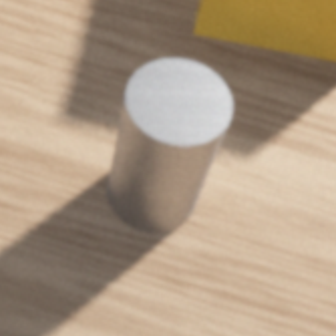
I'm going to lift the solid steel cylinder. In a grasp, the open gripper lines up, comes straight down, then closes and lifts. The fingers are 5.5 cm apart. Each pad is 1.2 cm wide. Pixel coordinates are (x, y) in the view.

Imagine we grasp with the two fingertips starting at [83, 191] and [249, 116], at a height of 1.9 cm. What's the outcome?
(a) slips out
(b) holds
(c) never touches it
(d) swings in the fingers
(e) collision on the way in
b
